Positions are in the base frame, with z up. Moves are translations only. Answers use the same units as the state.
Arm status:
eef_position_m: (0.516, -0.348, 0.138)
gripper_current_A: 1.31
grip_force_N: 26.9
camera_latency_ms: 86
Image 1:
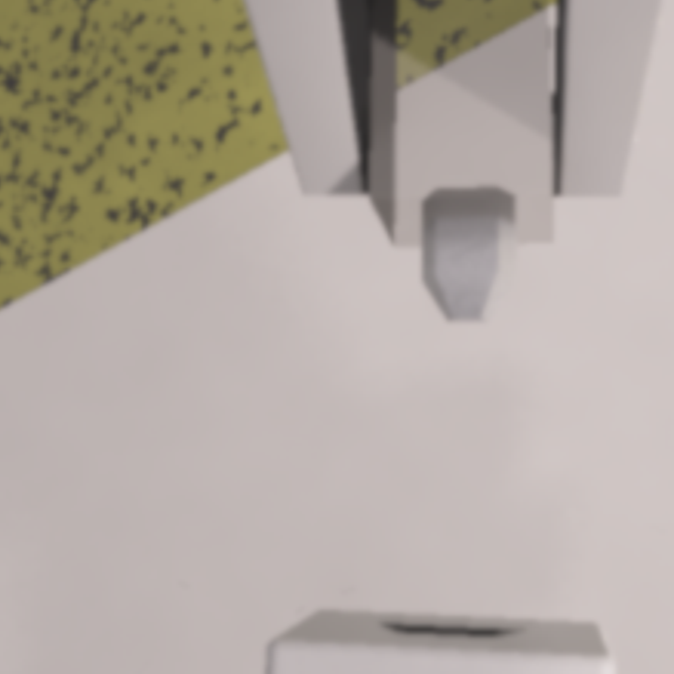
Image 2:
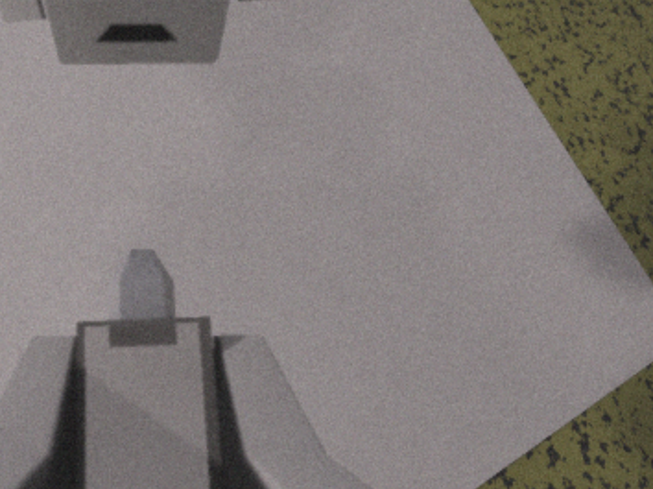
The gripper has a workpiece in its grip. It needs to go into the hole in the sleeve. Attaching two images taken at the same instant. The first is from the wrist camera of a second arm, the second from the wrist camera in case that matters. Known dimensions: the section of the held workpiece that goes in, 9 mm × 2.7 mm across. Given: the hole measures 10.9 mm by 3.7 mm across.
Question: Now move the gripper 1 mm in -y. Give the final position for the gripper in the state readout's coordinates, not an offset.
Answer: (0.516, -0.349, 0.138)
